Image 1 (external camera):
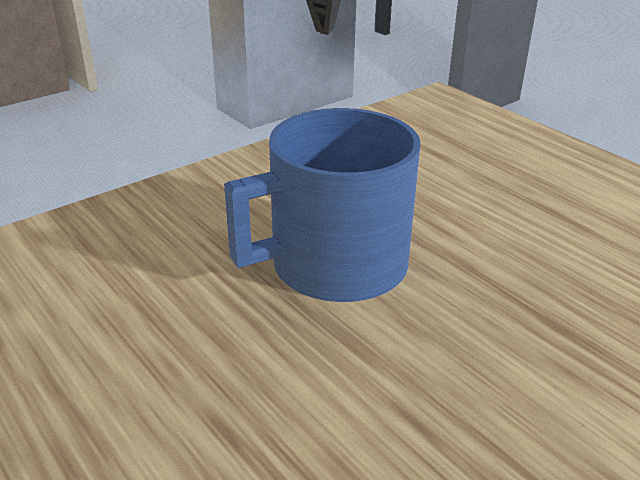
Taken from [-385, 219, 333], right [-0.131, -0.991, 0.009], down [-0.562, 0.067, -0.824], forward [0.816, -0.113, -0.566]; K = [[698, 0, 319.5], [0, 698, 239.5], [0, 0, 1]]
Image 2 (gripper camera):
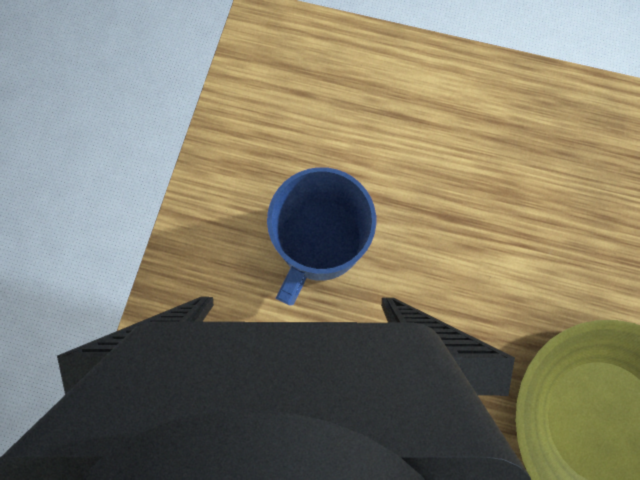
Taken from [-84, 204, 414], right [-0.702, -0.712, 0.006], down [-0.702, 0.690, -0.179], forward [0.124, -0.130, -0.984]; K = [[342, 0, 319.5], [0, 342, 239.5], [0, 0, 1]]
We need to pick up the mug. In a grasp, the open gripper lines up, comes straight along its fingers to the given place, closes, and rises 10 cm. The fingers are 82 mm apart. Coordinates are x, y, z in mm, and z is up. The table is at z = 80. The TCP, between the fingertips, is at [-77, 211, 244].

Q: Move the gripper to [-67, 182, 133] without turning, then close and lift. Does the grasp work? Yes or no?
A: Yes
